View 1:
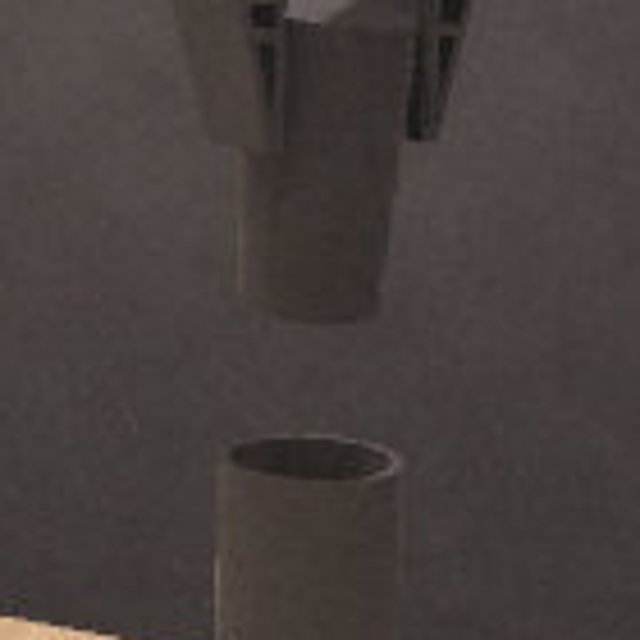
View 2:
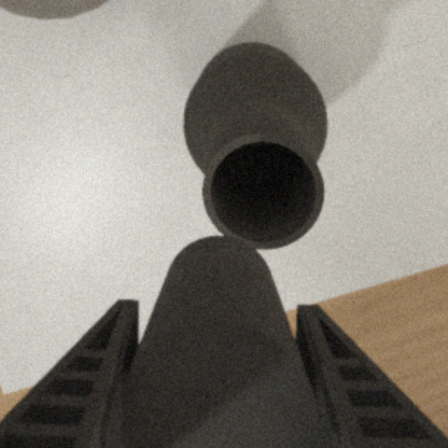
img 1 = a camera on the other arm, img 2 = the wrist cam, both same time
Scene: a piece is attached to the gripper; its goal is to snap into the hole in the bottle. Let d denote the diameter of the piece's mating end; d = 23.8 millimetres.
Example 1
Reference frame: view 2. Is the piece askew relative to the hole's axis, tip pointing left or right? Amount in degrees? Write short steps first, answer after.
Tip at [219, 289]
30 mm back along its center line: [218, 366]
If it were straight, that would be at [211, 386]
The difference has a component of 6.5 px right
At about 6.69 px/mm, that's 6.5 / 6.69 = 1.0 mm
Its back end leans asin(1.0 / 30) = 2° that way, so its tip points left
Final answer: Left, 2°

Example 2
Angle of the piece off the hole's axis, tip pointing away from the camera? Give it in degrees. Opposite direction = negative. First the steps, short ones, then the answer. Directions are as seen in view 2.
Tip at [219, 289]
30 mm back along its center line: [218, 366]
If it were straight, that would be at [211, 386]
The difference has a component of 20.1 px toward the camera
At about 6.07 px/mm, that's 20.1 / 6.07 = 3.3 mm
Its back end leans asin(3.3 / 30) = 6° that way, so its tip points away from the camera
Final answer: 6

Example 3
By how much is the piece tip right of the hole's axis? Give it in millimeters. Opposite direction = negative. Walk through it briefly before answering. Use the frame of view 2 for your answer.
Tip at [219, 289], hole at [262, 192]
Gap along the axis ≈ 20.1 mm
Pushed straight in, it lands at [222, 247]
Its miss has a component of 40.9 px left
Scale that way ≈ 4.29 px/mm
Offset = 40.9 / 4.29 = 9.5 mm
Final answer: -9.5

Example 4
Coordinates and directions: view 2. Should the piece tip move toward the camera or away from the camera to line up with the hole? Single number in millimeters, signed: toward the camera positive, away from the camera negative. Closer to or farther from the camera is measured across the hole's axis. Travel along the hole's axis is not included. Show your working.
View 2: tip at [219, 289], hole at [262, 192]
View 1: tip at [309, 302], hole at [311, 457]
Let g be the gap along the axis, d the offset away from view 2's camera, and s the offset to the right in view 2
s ≈ -9.5 mm
In view 2 it looks 18.2 mm out along the axis: 0.32 g + 0.94 d + 0.11 s = 18.2
In view 1 it looks 23.7 mm out along the axis: 0.97 g + 0.2 d - 0.16 s = 23.7
Solving: g = 20.1 mm, d = 13.6 mm
Final answer: 13.6
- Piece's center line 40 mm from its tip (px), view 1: [330, 32]
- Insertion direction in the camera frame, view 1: [-0.07, 0.92, 0.38]
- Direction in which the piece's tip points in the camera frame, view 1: [-0.12, 0.87, 0.48]
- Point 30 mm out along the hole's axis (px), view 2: [269, 246]
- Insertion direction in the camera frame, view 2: [0.10, -0.16, 0.98]
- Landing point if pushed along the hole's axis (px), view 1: [305, 430]

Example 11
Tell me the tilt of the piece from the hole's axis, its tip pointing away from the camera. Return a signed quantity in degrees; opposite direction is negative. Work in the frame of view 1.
6

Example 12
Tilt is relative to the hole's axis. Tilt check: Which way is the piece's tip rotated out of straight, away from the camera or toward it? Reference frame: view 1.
The tip is rotated 6° away from the camera.
